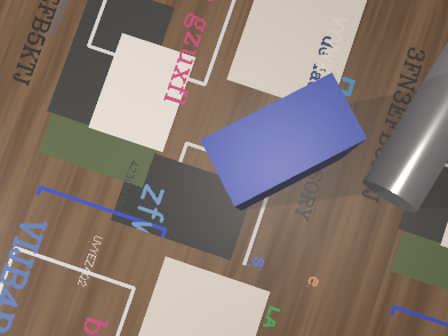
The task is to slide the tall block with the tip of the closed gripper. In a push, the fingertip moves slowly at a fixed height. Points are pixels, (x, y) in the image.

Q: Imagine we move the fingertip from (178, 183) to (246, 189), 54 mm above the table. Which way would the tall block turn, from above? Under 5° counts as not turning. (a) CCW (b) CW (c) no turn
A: a

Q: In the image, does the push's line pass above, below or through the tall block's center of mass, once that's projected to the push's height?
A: Below it

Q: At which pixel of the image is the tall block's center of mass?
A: (280, 151)
